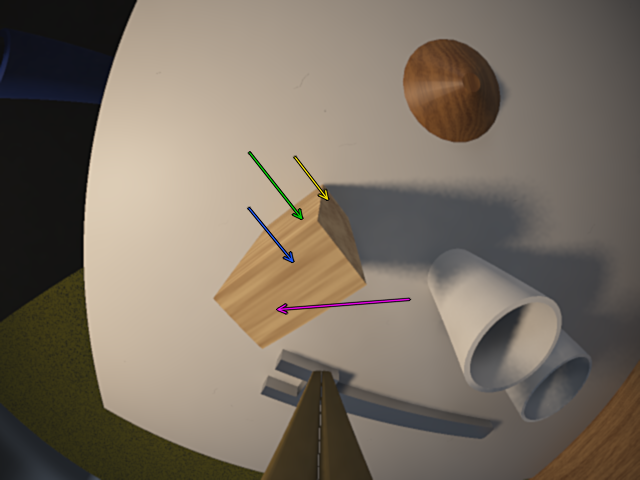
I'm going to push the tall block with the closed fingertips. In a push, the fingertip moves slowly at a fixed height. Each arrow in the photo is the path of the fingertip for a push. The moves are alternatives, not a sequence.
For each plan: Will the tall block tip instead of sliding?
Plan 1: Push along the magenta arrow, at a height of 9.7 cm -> Yes.
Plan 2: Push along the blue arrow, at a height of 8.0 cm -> Yes.
